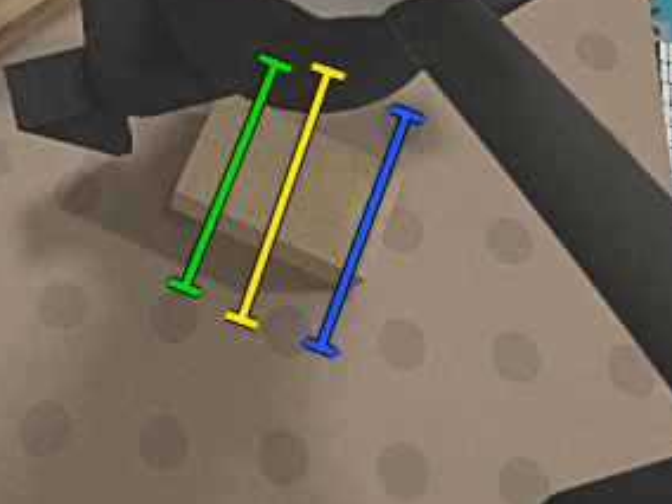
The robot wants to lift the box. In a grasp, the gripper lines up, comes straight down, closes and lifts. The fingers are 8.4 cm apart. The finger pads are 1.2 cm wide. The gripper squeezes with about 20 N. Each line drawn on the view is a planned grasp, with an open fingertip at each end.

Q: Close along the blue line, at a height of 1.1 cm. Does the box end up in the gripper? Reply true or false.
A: true
